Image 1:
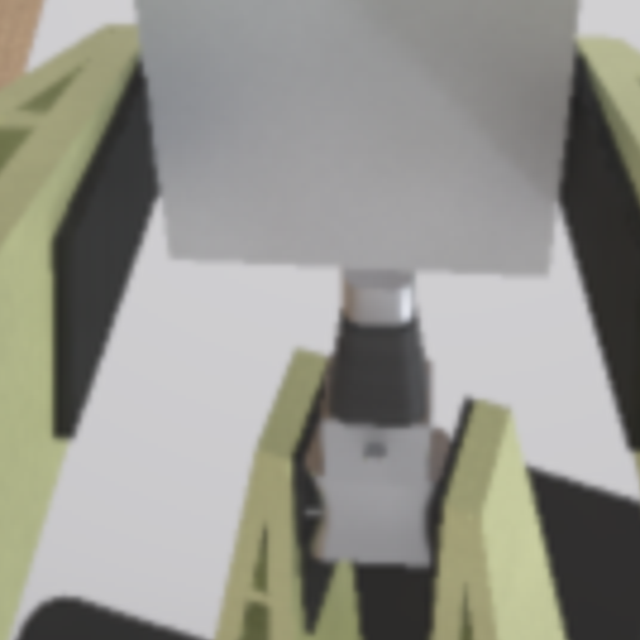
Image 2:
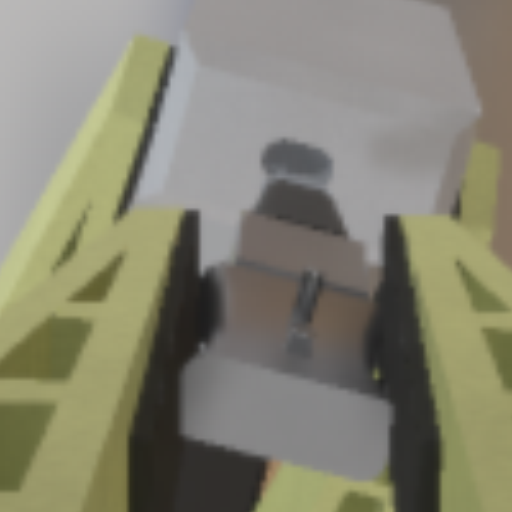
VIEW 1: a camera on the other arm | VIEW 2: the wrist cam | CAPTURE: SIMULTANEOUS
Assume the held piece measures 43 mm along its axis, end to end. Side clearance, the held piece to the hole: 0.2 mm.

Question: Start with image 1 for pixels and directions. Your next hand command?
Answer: It's lined up and straight, so slide it straight in.
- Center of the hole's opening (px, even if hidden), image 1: (378, 201)
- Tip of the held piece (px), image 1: (378, 271)
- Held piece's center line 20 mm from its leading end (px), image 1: (378, 406)
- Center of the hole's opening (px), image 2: (297, 164)
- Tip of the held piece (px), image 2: (296, 195)
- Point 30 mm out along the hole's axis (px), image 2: (291, 284)
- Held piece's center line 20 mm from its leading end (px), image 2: (292, 279)
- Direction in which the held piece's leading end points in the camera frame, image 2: [-0.01, -0.22, 0.98]
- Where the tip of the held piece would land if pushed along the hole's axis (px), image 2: (298, 163)
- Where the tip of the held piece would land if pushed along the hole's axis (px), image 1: (378, 199)
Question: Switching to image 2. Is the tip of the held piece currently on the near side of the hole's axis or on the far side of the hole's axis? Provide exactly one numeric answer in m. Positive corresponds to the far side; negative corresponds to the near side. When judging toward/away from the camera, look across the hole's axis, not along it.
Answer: -0.0001
